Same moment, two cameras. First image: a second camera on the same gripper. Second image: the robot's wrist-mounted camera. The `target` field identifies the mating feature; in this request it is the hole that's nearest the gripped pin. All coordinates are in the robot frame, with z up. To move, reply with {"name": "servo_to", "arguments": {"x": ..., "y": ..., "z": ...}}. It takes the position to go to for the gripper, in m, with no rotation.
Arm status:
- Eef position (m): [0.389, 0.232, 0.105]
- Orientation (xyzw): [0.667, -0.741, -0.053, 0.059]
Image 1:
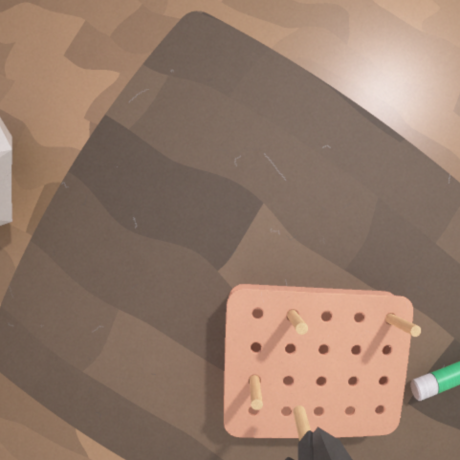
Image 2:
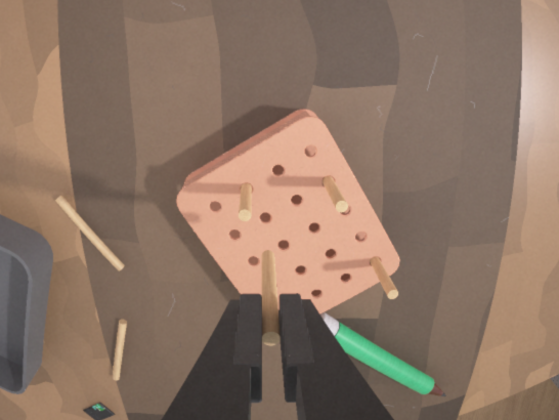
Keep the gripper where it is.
{"name": "servo_to", "arguments": {"x": 0.389, "y": 0.232, "z": 0.105}}

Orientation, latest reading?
[0.667, -0.741, -0.053, 0.059]
